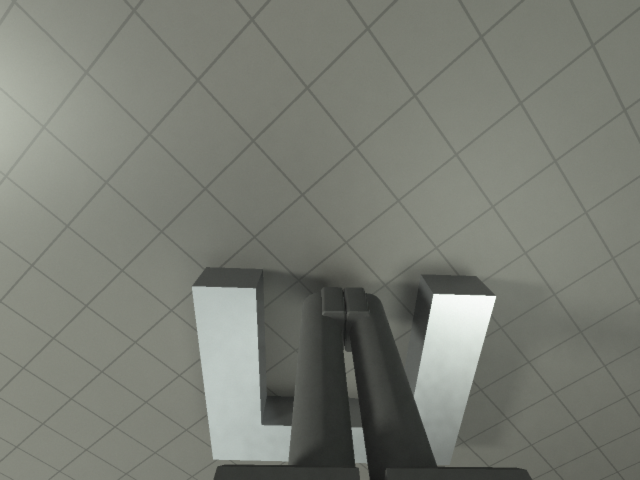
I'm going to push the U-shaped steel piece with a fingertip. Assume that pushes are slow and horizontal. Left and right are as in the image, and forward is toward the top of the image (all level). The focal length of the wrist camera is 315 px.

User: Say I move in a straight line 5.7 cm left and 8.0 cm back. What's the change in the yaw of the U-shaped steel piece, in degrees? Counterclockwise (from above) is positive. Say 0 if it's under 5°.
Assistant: 40

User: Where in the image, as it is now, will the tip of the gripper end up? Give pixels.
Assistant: (218, 449)

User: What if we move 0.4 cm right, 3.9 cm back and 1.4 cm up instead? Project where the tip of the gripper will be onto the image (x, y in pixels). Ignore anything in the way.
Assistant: (352, 411)

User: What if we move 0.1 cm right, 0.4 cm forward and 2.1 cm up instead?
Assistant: (350, 331)

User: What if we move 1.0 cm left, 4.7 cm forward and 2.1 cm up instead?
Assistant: (314, 199)
